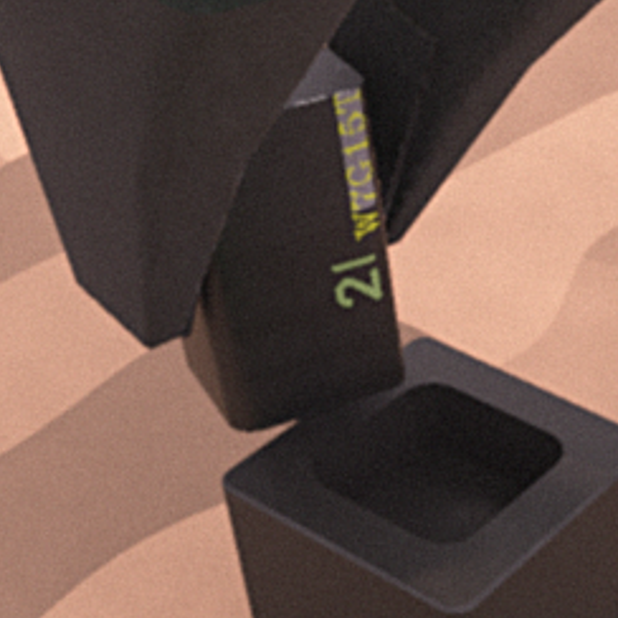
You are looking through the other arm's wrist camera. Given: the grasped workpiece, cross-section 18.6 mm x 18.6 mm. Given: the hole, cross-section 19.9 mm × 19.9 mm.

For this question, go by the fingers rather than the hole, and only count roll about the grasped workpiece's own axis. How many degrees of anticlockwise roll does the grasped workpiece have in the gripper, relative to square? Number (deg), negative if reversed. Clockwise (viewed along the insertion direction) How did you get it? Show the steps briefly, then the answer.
Across its leading end, its midline runs from [207, 394] to [378, 342]
Square in the fingers, that would run from [227, 410] to [357, 328]
So it's rolled about 24° clockwise
So: -24
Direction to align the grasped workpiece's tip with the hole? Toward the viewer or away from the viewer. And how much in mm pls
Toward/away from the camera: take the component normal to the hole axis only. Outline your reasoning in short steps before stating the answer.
Leading end at [294, 367], hole at [438, 458]
Gap along the axis ≈ 3.9 mm
Pushed straight in, it lands at [300, 399]
Its miss has a component of 73.5 px away from the viewer
Scale that way ≈ 6.12 px/mm
Offset = 73.5 / 6.12 = 12.0 mm
So: toward, 12.0 mm
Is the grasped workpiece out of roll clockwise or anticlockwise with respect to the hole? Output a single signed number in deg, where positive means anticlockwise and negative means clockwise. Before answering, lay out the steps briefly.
Across its leading end, its midline runs from [207, 394] to [378, 342]
Matched to the hole, that would run from [227, 410] to [357, 328]
So it's rolled about 24° clockwise
So: -24
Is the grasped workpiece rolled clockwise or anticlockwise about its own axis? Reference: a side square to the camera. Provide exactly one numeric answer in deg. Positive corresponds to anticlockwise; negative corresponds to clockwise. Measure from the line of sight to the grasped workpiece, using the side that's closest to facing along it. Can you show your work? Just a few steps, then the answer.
Across its leading end, its midline runs from [207, 394] to [378, 342]
Square to the camera, that would run from [202, 383] to [385, 352]
So it's rolled about 15° anticlockwise
So: +15
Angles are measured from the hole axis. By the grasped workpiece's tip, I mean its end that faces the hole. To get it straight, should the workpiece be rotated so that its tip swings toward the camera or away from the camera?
Away from the camera
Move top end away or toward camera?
toward
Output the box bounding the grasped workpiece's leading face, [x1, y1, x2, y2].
[179, 304, 415, 439]
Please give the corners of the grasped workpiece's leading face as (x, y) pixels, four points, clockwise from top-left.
[179, 354], [345, 304], [415, 382], [238, 439]
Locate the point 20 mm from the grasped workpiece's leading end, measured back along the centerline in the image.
[256, 179]
